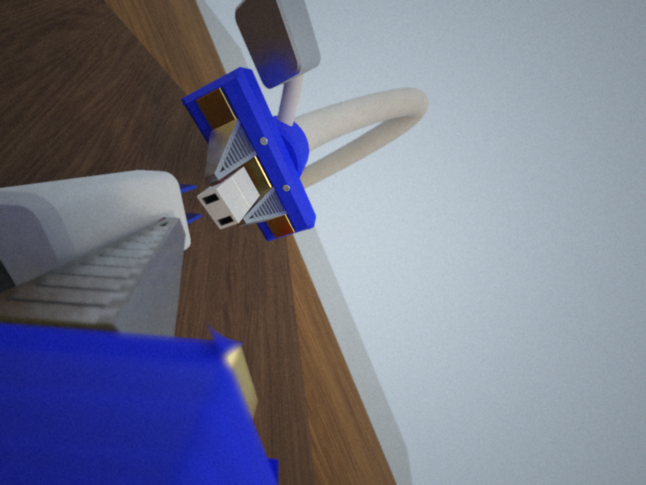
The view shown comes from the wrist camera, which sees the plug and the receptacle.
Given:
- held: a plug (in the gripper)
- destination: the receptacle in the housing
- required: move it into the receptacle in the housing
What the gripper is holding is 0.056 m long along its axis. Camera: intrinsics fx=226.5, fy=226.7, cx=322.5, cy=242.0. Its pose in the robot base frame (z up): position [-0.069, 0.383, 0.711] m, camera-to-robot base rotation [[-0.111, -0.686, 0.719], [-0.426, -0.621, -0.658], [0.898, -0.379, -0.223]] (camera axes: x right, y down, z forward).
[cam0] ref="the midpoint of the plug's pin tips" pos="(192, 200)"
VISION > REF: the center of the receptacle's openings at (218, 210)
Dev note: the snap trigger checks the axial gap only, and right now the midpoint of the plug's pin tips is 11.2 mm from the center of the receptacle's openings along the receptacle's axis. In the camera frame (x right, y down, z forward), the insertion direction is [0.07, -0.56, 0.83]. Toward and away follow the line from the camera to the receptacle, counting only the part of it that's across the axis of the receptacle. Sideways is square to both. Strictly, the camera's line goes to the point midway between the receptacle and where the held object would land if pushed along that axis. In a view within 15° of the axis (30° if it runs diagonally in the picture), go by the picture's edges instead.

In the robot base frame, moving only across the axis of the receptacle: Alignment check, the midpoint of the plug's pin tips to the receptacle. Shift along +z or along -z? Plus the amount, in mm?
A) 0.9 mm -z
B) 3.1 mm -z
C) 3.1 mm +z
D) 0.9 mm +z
A
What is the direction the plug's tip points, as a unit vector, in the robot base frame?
[0.92, -0.39, 0.02]
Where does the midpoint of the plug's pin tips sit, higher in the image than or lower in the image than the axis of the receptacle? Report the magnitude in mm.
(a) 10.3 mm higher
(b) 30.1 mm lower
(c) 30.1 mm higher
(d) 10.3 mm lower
a
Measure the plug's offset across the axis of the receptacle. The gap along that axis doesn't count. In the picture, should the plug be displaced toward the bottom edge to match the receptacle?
Yes
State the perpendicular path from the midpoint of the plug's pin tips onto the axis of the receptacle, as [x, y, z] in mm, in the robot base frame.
[-2.3, -10.4, -0.9]
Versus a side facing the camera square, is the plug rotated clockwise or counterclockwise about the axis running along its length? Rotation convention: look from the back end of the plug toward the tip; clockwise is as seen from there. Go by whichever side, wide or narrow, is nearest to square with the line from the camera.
Clockwise
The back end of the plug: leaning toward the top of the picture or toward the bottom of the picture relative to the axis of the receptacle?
Up
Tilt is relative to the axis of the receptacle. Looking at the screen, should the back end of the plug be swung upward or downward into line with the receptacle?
downward
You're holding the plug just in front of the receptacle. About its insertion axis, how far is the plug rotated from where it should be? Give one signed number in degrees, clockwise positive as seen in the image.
+22°
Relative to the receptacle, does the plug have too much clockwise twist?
Yes.
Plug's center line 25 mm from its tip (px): (147, 217)
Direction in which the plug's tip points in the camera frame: [0.08, -0.40, 0.91]
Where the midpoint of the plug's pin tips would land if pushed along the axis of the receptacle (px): (205, 191)
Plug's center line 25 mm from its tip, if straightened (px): (153, 230)
